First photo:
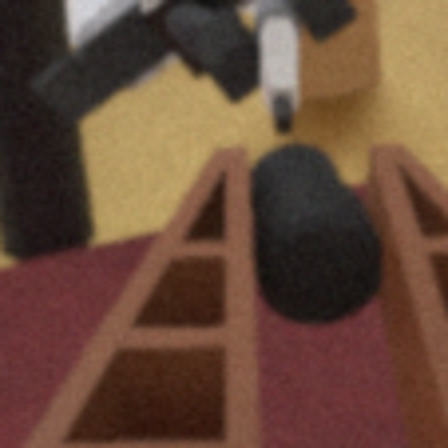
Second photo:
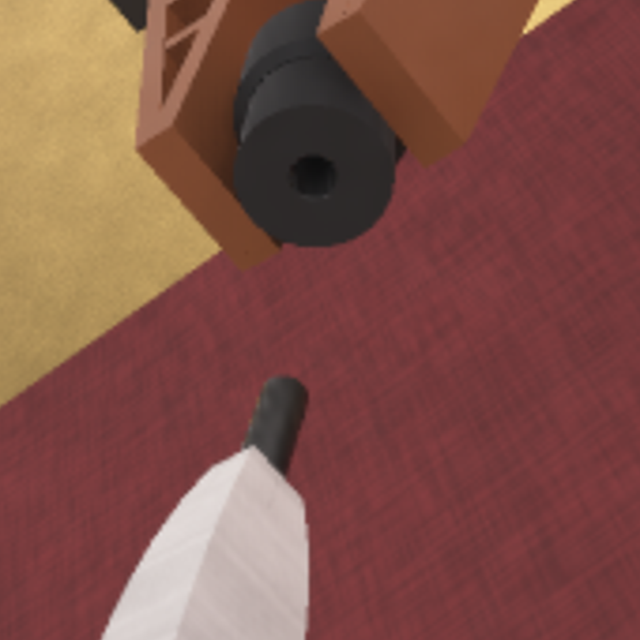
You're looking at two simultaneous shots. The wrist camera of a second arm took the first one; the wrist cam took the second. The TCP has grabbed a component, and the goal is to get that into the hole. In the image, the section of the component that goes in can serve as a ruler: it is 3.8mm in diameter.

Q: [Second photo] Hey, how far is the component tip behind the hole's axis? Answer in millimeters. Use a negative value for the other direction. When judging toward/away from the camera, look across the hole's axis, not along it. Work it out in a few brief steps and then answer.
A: The second photo: tip at (285, 394), hole at (313, 177)
The first photo: tip at (283, 127), hole at (292, 185)
Let g be the gap along the axis, d the offset away from the second photo's camera, and s the offset to the right in the second photo
s ≈ 0.3 mm
In the second photo it looks 16.8 mm out along the axis: 0.47 g + 0.88 d = 16.8
In the first photo it looks 10.3 mm out along the axis: 0.53 g - 0.75 d - 0.4 s = 10.3
Solving: g = 26.6 mm, d = 4.9 mm
Answer: 4.9
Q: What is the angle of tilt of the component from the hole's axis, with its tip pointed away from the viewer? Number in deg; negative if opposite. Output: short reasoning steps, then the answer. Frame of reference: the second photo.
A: Tip at (285, 394)
20 mm back along its center line: (223, 590)
If it were straight, that would be at (259, 576)
The difference has a component of 20.6 px away from the viewer
At about 12.16 px/mm, that's 20.6 / 12.16 = 1.7 mm
Its rear end leans asin(1.7 / 20) = 5° that way, so its tip points toward the viewer
Answer: -5
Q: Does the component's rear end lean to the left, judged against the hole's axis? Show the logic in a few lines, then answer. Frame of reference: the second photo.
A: Tip at (285, 394)
20 mm back along its center line: (223, 590)
If it were straight, that would be at (259, 576)
The difference has a component of 32.8 px to the left
At about 15.26 px/mm, that's 32.8 / 15.26 = 2.1 mm
Its rear end leans asin(2.1 / 20) = 6° that way, so its tip points to the right
Answer: yes
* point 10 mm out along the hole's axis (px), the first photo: (281, 154)
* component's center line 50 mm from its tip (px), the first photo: (276, 22)
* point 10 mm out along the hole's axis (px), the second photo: (305, 232)
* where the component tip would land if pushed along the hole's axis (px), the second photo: (310, 223)
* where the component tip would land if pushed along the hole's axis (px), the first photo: (312, 204)
